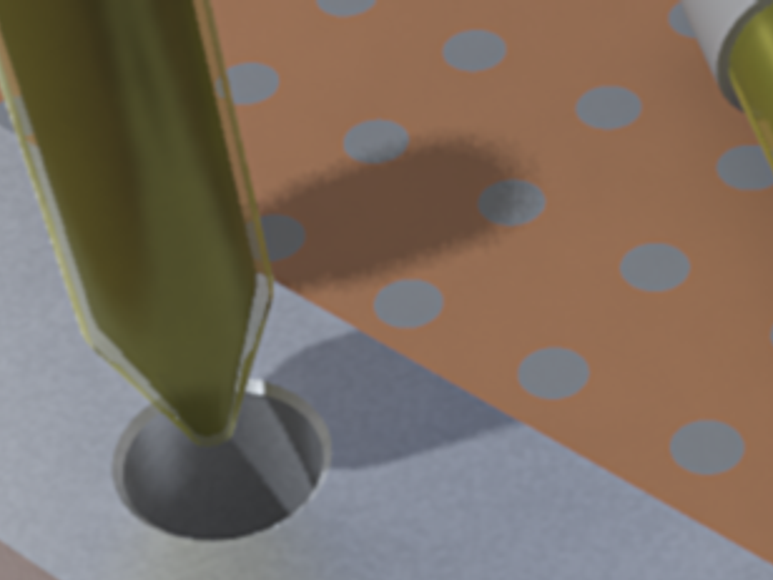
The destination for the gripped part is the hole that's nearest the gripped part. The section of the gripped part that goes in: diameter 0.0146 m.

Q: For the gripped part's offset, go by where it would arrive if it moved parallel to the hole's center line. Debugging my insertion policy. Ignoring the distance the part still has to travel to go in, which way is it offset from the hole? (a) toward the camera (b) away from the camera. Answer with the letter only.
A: b

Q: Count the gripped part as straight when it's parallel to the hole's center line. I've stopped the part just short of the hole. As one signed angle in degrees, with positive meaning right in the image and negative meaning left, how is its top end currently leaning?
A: -3°

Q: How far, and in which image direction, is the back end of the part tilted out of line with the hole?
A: 3° to the left

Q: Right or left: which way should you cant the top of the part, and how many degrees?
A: Right, 3 degrees
